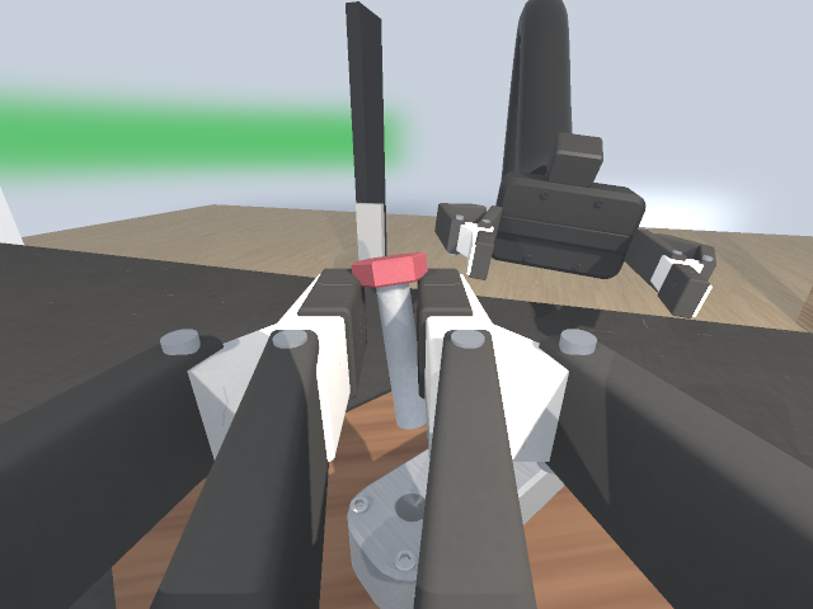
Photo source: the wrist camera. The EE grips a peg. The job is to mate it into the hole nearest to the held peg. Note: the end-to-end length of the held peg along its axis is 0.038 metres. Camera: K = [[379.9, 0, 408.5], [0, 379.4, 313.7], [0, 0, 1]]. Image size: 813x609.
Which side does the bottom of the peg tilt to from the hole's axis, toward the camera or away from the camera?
Toward
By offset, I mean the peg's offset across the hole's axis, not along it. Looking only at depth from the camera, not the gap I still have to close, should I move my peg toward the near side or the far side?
Toward the far side.
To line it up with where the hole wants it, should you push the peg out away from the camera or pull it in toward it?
Push out
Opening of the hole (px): (411, 506)
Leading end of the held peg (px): (412, 421)
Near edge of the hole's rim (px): (411, 520)
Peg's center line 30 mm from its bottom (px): (393, 294)
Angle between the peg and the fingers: 103°
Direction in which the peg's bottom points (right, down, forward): [0.13, 0.97, 0.21]
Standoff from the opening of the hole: 30.8 mm
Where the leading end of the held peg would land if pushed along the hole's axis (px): (411, 514)
